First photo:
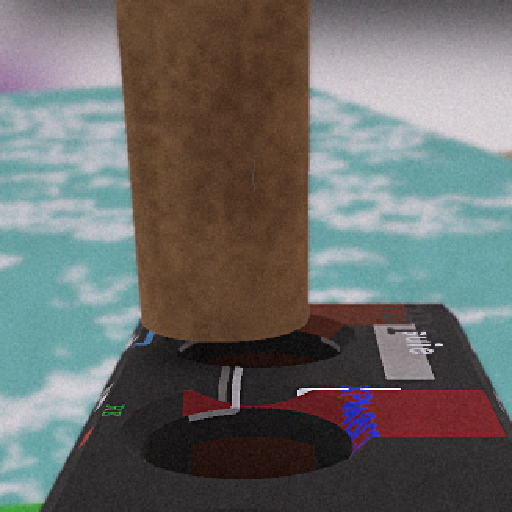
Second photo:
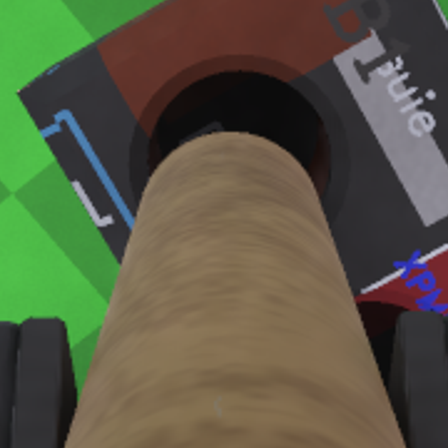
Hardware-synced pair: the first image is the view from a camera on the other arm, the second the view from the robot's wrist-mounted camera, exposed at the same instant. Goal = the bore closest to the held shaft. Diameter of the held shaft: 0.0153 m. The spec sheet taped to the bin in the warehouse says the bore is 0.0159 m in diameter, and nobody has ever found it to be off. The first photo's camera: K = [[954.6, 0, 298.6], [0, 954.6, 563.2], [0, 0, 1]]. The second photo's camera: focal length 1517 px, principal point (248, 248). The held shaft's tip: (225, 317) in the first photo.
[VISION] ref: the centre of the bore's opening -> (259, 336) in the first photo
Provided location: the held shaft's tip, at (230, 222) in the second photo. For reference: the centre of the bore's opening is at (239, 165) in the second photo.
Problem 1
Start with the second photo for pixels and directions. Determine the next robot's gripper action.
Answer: Shift the held shaft 0.8 mm right and 4.4 mm up in the image. Then guide it straight in.
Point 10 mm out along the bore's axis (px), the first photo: (256, 228)
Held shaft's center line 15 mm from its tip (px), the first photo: (218, 139)
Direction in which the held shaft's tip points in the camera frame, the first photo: [0.00, 0.87, 0.50]
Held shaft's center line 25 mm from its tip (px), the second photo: (231, 292)
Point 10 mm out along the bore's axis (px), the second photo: (241, 185)
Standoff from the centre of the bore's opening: 2.8 mm
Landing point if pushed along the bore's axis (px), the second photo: (229, 216)
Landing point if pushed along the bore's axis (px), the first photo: (226, 347)
